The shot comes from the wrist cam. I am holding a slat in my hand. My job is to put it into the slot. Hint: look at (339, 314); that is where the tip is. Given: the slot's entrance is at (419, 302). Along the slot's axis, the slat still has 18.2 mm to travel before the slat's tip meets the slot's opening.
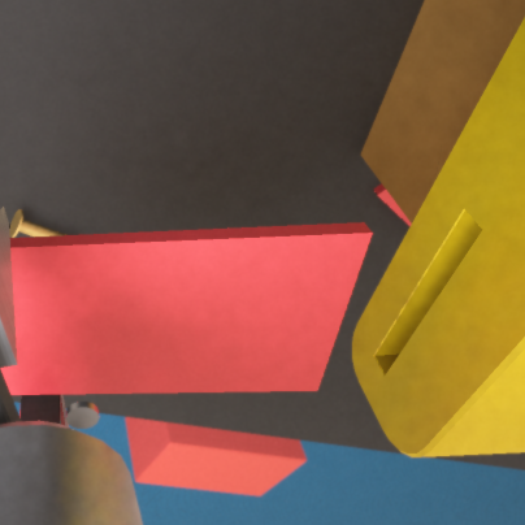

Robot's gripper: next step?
Swing the slat's rear end 2.0 degrees toward the bottom of the picture and 2.6 degrees to the near side, pivoting on its tip. Twist it 9.1 degrees clockwise, as seen from its rear end. Shift the slat 2 mm toward the top of the picture and 1 mm to the far side. Then slide it straight in.
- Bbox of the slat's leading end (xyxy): [312, 222, 373, 390]
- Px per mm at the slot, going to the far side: 2.9
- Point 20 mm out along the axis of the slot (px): (327, 308)
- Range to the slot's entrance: 15.7 cm
